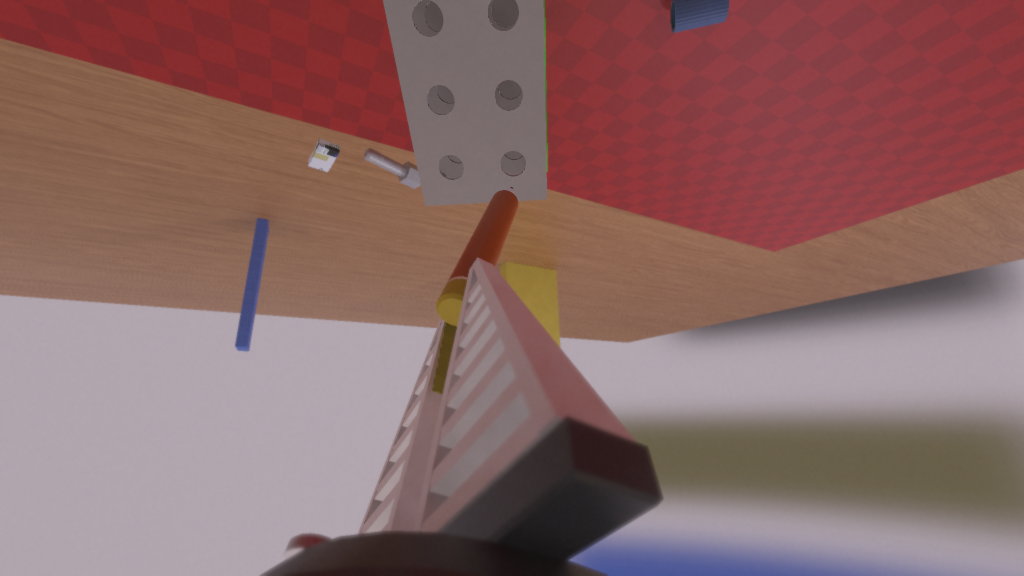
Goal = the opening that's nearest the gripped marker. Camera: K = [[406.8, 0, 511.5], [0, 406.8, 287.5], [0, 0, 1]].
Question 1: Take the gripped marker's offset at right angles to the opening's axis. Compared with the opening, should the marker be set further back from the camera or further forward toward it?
Further forward
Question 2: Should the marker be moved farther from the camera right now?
No
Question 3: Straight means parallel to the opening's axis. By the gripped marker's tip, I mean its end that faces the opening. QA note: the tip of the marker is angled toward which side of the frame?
Right
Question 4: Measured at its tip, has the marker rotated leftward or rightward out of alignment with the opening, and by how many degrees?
Rightward, 8°
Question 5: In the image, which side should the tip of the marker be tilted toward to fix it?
Left
